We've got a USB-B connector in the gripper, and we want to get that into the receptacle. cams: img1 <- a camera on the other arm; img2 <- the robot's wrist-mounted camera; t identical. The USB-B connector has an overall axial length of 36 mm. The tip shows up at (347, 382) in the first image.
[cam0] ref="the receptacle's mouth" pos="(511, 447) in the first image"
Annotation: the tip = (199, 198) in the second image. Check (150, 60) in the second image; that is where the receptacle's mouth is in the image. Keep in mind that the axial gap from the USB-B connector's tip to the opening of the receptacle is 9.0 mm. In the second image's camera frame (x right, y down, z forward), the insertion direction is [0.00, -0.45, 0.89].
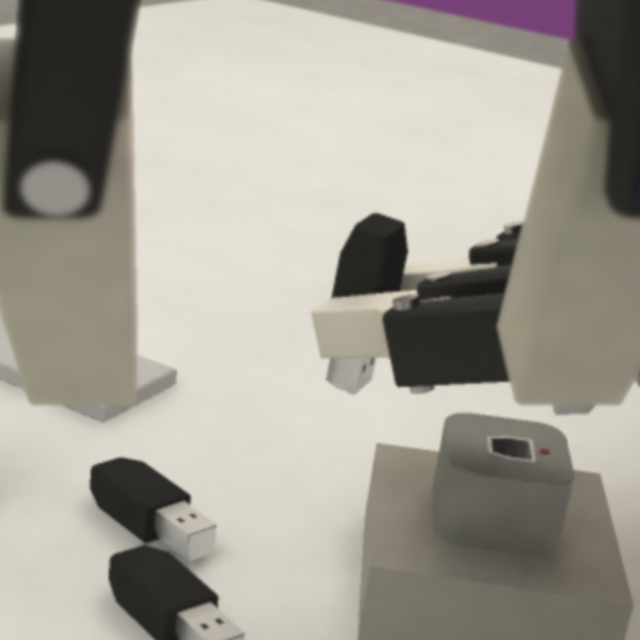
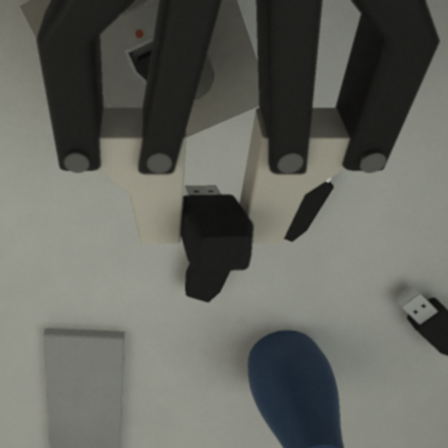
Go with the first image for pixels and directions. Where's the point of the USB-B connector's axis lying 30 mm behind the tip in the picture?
(374, 250)
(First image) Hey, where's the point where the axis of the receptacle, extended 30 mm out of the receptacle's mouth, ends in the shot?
(539, 313)
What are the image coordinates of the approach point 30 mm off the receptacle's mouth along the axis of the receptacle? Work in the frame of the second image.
(150, 81)
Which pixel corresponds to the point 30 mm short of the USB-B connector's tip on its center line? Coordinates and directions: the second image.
(220, 243)
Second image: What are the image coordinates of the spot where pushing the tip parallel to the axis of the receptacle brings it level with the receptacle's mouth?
(196, 186)
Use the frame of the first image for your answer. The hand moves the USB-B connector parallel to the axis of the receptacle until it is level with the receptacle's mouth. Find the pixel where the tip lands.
(341, 420)
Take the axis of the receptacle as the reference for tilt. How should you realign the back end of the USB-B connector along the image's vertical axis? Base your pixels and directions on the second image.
Tilt it down
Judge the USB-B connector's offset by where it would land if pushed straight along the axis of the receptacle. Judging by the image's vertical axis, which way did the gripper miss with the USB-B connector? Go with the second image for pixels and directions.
Down
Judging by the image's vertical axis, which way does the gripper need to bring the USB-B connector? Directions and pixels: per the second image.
Up
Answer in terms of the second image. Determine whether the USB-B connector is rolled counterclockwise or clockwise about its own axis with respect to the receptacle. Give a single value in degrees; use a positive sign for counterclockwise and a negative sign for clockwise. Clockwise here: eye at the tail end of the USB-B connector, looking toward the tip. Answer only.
-24.0
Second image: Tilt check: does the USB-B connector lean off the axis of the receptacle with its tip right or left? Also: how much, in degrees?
Left, 3.1 degrees
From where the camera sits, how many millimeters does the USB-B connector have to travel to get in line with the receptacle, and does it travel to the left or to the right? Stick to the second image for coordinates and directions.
13 mm, to the left
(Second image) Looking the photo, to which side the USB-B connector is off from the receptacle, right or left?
Right
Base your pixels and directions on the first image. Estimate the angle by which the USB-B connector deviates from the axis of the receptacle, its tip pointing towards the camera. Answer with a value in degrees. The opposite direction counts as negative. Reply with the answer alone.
-4.4
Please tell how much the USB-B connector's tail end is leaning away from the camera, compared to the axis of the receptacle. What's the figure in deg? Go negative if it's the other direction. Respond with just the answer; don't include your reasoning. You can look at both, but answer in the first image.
-4.4
